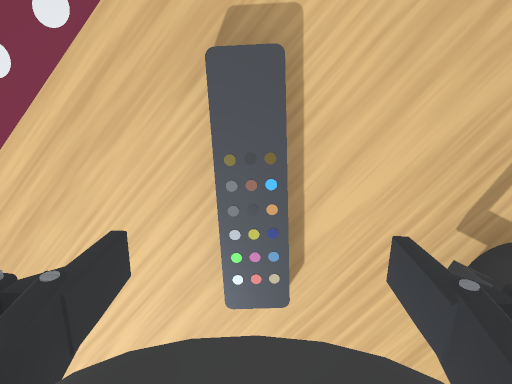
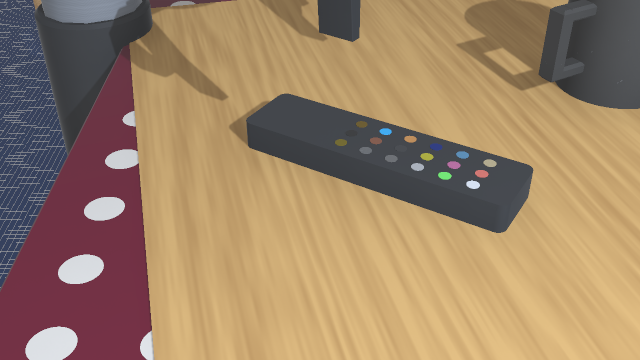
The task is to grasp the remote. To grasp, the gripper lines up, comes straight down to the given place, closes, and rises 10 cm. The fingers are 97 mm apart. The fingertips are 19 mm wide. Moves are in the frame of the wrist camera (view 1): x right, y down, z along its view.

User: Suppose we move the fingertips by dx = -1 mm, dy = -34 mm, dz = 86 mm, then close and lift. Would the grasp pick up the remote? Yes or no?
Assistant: Yes

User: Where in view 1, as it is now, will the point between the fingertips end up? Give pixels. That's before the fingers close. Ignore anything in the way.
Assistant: [256, 176]
